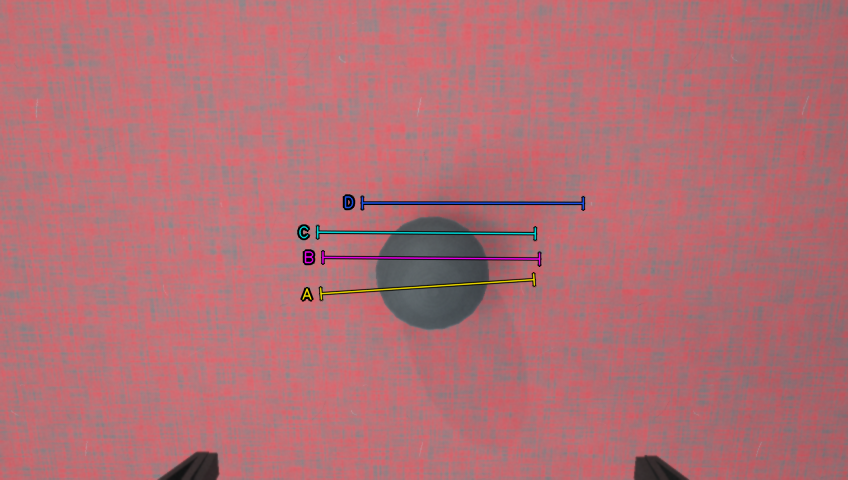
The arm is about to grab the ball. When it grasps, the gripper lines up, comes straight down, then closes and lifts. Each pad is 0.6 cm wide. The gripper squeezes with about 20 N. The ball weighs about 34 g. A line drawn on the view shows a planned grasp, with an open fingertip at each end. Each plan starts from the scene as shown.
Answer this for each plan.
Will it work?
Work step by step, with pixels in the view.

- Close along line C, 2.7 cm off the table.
Open fingertips: [317, 232] and [535, 233]
Way in: clear.
The fingers overlap it by 1.5 cm from their tips.
They meet a corner or a slope.
That's too steep for friction to hold.
Answer: No

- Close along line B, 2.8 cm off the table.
Open fingertips: [322, 257] and [539, 259]
Way in: clear.
The fingers overlap it by 1.9 cm from their tips.
Width at the pads: 4.4 cm
Once gripped, the pads press on it about 20° from head-on.
Weight: about 34 g
Center of mass: [432, 272], 0.8 cm horizontally from the middle of where it's gripped
The pads can hold that.
Answer: Yes

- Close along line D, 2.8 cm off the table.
Open fingertips: [362, 203] and [583, 203]
Way in: clear.
Between the pads: nothing. They close 0.5 cm to the side of it.
Answer: No
